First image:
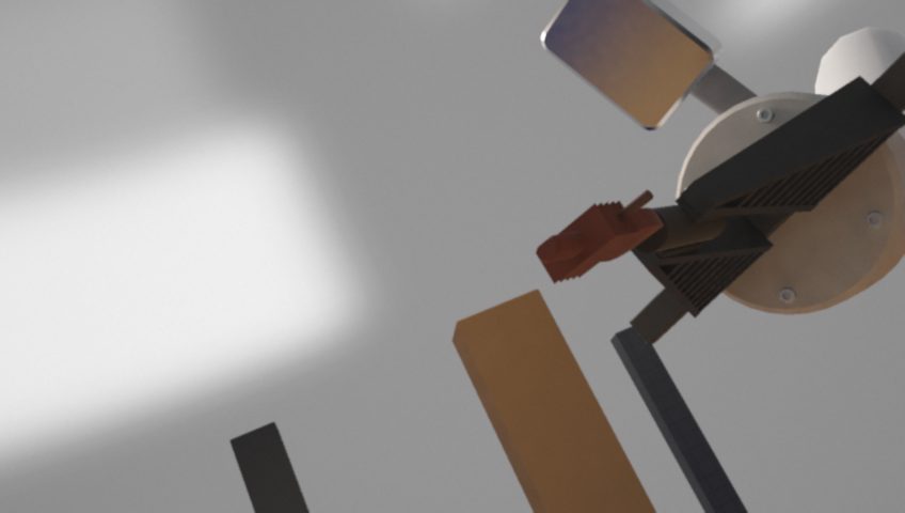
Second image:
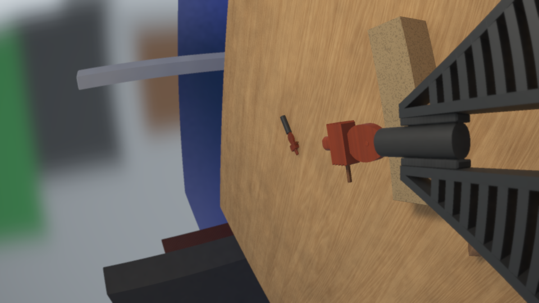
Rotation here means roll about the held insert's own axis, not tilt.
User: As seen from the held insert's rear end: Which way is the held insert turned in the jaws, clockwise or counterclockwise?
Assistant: Counterclockwise
